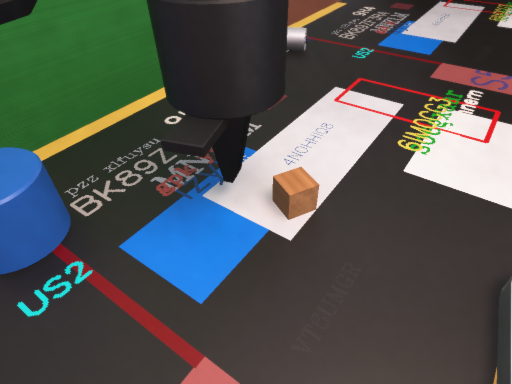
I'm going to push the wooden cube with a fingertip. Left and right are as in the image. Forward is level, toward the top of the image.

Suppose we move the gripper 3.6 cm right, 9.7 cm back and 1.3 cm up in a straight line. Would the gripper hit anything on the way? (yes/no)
no
